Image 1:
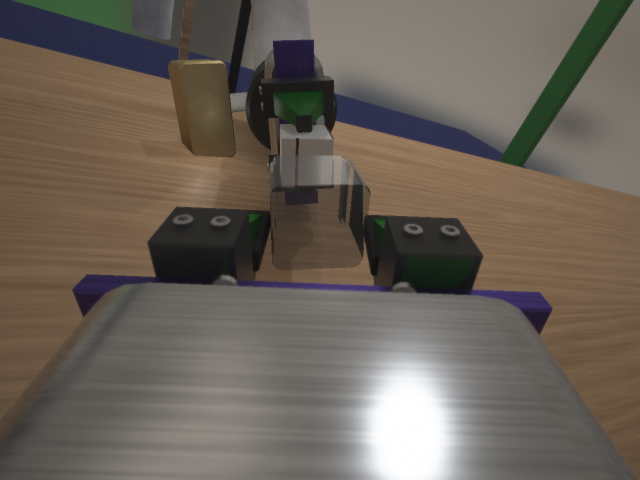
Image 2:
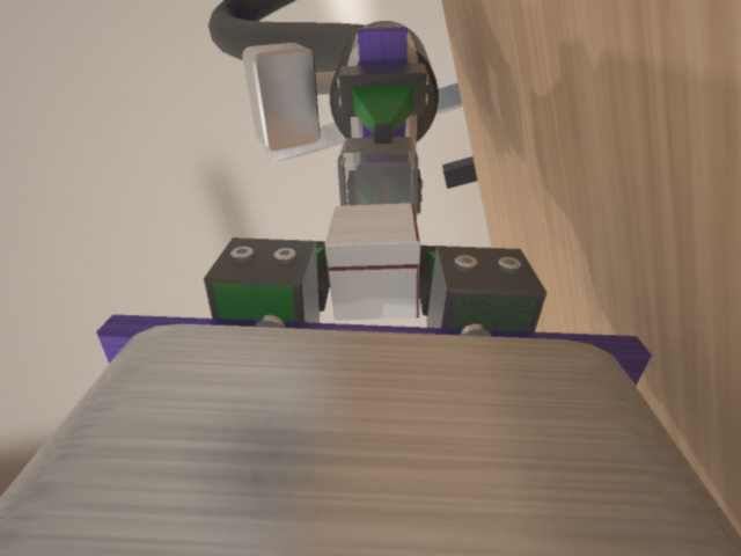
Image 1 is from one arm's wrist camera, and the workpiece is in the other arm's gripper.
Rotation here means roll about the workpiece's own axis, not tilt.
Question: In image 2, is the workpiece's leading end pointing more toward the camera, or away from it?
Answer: away
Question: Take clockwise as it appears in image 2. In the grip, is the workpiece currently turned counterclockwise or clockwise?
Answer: counterclockwise
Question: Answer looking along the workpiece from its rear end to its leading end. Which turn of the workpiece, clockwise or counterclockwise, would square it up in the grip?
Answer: clockwise
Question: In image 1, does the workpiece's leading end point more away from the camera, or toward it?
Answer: toward
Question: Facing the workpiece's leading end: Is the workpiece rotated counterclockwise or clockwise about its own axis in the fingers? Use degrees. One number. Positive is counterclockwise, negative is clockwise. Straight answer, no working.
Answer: -5
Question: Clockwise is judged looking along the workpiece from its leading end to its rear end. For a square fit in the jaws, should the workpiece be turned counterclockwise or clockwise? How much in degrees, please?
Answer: counterclockwise, 5 deg
